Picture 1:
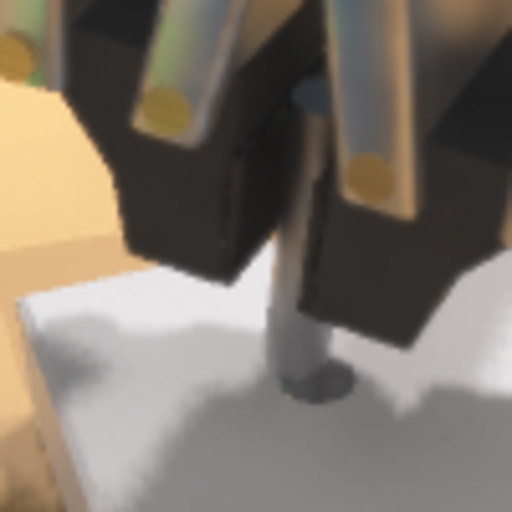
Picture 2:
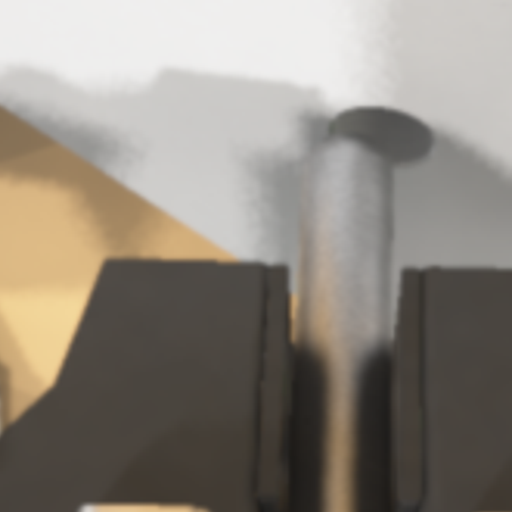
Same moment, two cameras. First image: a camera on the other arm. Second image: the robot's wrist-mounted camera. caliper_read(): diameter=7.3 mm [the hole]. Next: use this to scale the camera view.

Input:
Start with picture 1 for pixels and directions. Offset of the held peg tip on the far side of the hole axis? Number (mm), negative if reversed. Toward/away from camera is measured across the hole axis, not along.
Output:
0.5

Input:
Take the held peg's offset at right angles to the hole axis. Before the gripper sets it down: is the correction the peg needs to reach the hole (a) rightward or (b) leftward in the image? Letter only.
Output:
a

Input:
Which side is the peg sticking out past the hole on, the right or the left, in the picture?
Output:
left

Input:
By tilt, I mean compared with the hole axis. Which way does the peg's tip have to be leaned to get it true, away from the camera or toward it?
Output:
Toward
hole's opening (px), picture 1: (318, 378)
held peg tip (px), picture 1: (293, 375)
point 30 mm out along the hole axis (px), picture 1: (302, 115)
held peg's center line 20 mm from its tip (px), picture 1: (314, 208)
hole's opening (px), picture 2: (382, 138)
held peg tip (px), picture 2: (348, 140)
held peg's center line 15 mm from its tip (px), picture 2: (343, 330)
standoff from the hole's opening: 0.3 mm
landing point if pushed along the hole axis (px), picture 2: (349, 137)
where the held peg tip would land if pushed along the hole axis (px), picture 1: (293, 377)
